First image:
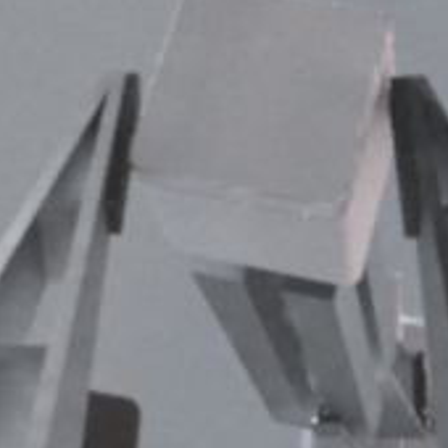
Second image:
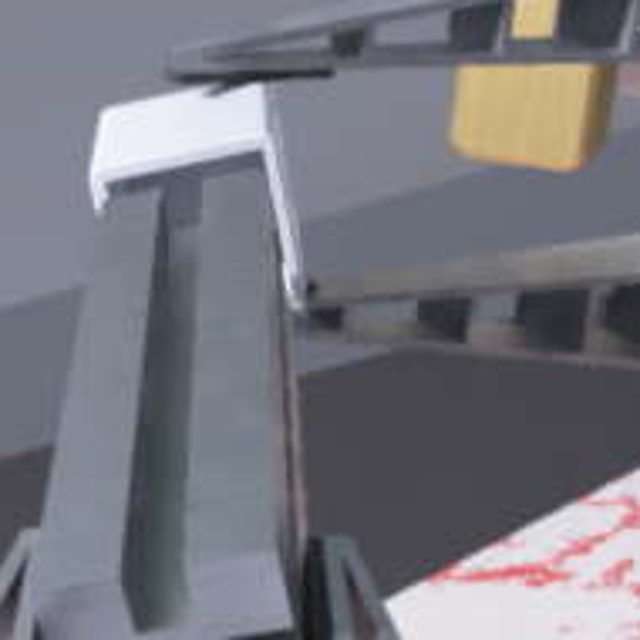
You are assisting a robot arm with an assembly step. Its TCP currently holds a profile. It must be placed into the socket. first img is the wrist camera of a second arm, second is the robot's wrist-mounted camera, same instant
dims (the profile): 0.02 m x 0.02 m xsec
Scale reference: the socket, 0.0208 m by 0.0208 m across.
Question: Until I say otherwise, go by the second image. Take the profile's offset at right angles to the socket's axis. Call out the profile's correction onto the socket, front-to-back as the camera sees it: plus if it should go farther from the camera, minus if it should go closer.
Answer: +2.3 mm
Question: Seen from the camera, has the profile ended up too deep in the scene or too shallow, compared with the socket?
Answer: Too shallow
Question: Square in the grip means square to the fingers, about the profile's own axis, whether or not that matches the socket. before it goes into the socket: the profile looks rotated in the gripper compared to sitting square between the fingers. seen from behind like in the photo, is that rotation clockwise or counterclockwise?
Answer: counterclockwise
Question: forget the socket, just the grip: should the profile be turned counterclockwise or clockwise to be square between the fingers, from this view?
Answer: clockwise
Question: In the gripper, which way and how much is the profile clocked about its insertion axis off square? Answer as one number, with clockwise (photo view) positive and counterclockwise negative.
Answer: -14°
